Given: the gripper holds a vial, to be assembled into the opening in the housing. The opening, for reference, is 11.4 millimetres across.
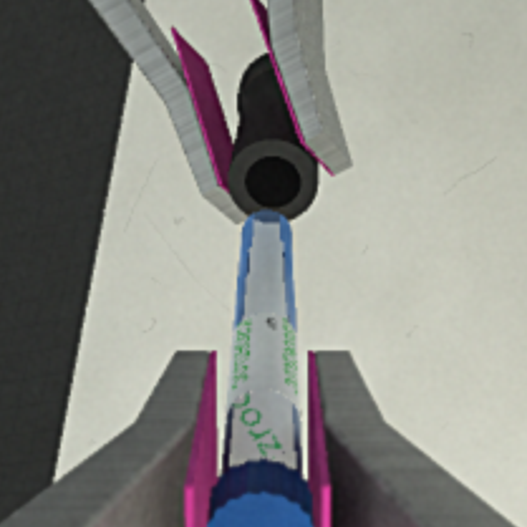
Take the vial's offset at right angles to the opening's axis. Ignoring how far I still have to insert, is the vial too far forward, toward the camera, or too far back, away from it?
It's too far forward.
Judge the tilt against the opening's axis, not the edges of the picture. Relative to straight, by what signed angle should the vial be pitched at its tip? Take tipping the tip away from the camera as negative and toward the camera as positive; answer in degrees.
+8°
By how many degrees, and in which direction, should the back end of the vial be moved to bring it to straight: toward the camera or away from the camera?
8°, away from the camera
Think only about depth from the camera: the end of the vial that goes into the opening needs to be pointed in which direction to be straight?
Toward the camera
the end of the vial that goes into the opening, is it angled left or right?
left
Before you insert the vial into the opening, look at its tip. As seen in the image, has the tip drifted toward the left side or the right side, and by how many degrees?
The left side, 2 degrees
